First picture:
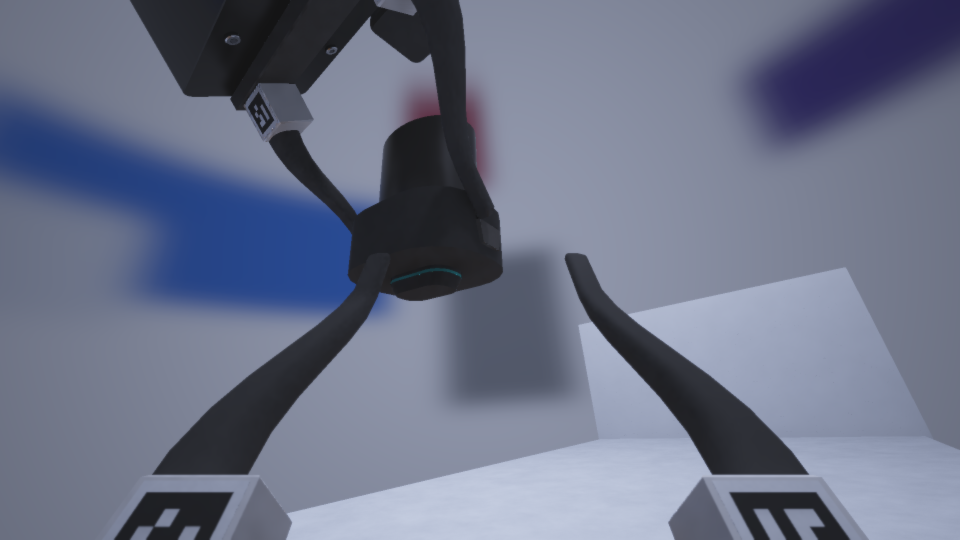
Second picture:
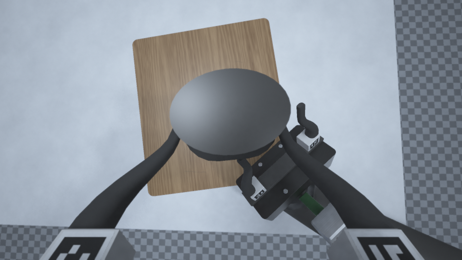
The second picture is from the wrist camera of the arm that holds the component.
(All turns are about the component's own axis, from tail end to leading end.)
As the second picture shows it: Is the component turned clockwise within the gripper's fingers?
no
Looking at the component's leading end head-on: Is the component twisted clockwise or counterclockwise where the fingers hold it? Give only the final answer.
clockwise
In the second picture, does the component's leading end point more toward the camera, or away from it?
away
